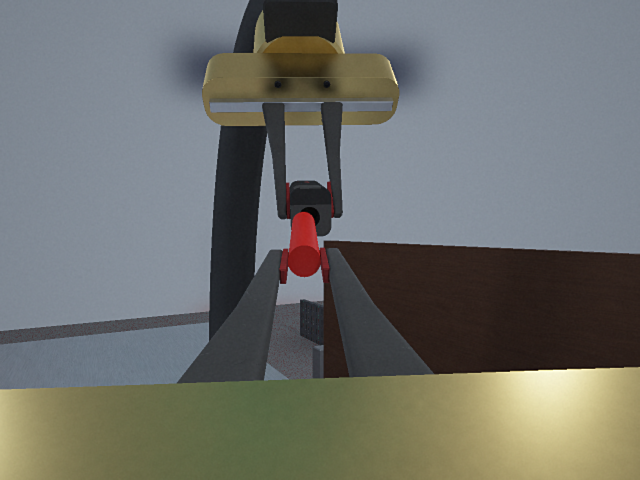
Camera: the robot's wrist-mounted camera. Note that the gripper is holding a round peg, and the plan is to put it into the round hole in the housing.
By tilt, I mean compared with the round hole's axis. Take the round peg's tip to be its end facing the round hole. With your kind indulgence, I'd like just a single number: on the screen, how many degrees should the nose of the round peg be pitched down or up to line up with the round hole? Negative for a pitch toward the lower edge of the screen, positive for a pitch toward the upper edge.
-2°
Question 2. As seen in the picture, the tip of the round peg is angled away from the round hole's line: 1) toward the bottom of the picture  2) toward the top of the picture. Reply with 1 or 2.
2
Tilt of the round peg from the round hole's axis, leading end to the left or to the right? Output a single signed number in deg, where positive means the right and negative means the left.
2
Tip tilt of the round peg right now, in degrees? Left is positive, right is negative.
-2°
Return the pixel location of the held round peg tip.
[303, 223]
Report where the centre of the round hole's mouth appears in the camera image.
[309, 217]
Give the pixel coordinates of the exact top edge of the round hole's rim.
[309, 206]
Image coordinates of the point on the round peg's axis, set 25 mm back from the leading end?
[303, 233]
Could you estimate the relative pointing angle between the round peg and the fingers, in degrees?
0
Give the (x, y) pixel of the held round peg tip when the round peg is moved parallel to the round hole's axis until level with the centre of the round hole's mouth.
[302, 217]
